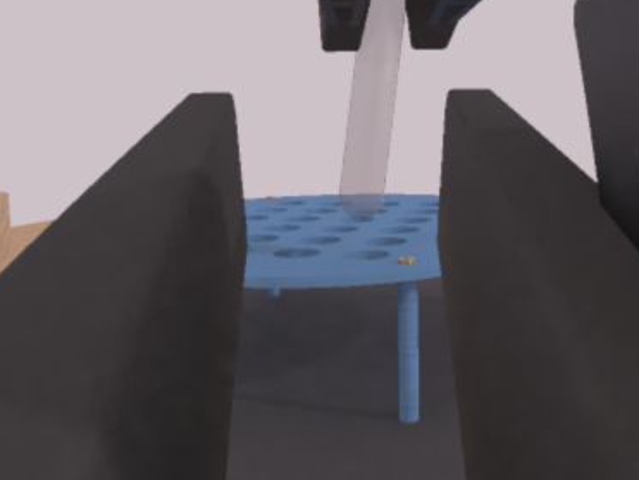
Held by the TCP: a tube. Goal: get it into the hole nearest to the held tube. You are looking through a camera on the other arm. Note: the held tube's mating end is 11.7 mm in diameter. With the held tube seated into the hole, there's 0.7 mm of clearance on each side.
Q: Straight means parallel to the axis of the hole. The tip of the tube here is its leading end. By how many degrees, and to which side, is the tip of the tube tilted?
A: 9° to the left

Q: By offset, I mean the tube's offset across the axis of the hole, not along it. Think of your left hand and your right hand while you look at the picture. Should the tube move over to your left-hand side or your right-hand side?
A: It should move over to the right-hand side.

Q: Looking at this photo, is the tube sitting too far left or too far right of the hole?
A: It's sitting too far left.

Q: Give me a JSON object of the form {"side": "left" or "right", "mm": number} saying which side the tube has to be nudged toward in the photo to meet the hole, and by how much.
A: {"side": "right", "mm": 1.7}
